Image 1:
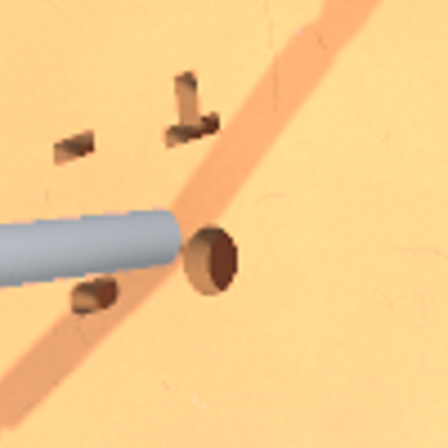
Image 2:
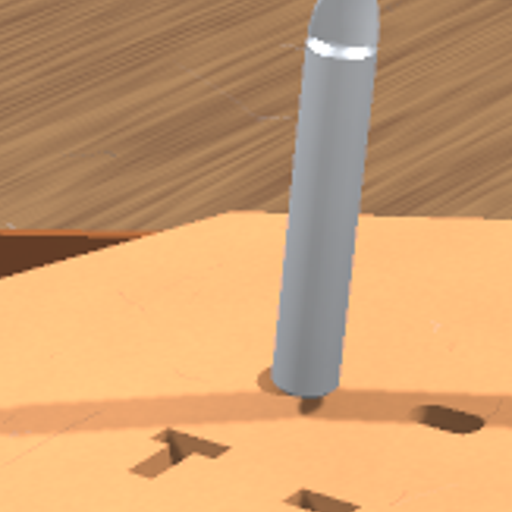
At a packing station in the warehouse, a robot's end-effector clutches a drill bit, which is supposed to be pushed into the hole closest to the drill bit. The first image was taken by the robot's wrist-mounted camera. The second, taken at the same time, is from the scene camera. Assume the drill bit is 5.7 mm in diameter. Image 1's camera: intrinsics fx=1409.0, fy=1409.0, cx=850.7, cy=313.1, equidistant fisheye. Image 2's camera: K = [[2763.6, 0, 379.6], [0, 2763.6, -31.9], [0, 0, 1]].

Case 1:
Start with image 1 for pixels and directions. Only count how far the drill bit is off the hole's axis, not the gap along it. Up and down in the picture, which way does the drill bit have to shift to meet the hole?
Down

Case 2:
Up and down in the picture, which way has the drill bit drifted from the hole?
Up

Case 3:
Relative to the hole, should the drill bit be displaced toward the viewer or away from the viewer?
Toward the viewer

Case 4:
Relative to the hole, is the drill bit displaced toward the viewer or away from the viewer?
Away from the viewer

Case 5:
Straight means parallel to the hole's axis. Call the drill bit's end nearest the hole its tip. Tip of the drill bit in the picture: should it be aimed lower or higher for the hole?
lower

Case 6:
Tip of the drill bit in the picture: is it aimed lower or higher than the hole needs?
higher

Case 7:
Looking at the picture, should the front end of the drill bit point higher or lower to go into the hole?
lower

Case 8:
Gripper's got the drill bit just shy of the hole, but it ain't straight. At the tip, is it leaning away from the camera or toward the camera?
Toward

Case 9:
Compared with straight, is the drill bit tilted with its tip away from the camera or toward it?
It's tilted with its tip toward the camera.

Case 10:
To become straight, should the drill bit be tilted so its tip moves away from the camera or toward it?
It should be tilted so its tip moves away from the camera.
